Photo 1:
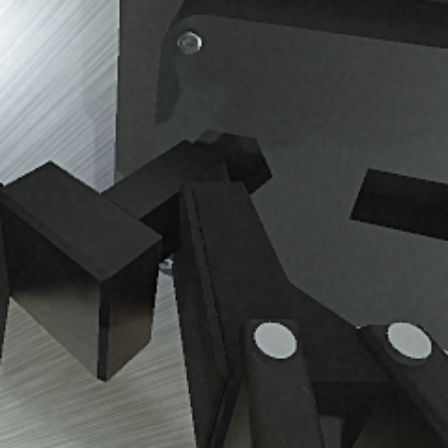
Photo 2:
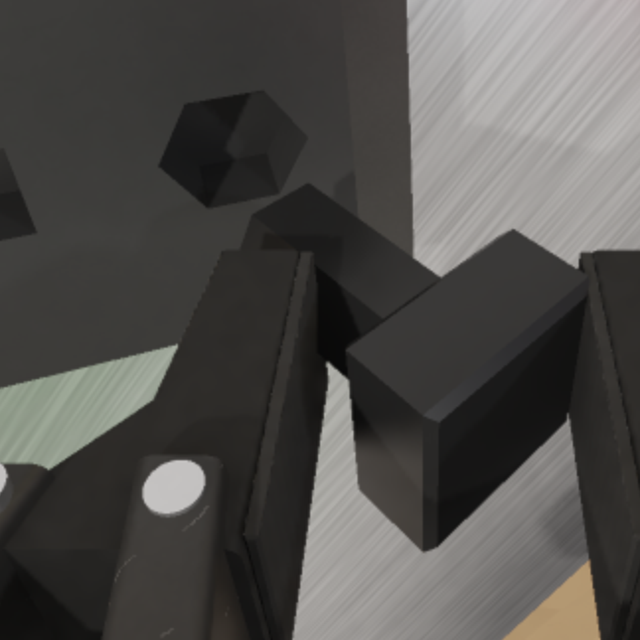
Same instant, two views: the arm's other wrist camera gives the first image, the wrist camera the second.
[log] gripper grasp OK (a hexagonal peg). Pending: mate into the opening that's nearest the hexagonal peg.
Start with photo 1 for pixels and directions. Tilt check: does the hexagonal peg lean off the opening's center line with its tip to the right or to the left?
right
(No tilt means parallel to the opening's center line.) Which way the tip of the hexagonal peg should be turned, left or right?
It should be turned to the left.
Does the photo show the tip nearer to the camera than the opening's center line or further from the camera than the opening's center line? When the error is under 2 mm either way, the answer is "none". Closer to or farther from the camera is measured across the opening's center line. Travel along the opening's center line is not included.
nearer
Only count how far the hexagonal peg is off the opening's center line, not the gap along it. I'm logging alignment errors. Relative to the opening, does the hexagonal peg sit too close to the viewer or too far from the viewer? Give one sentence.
It sits too close to the viewer.
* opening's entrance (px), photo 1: [225, 166]
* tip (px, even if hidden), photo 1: [201, 178]
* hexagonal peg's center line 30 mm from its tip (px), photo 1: [86, 260]
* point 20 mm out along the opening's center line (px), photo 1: [208, 231]
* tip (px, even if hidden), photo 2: [283, 239]
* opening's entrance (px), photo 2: [234, 151]
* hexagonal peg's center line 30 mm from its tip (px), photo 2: [455, 376]
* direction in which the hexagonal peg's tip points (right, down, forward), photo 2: [-0.72, -0.45, 0.53]
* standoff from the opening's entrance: 13 mm
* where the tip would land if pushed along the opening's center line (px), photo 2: [265, 181]
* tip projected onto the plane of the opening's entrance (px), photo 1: [212, 141]
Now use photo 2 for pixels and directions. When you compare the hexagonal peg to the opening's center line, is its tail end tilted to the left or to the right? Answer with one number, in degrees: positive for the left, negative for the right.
-26
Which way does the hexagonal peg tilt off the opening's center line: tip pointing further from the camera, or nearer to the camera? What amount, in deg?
nearer, 4 deg
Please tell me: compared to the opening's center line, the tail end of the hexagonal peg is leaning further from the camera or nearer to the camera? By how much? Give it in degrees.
further, 4 deg
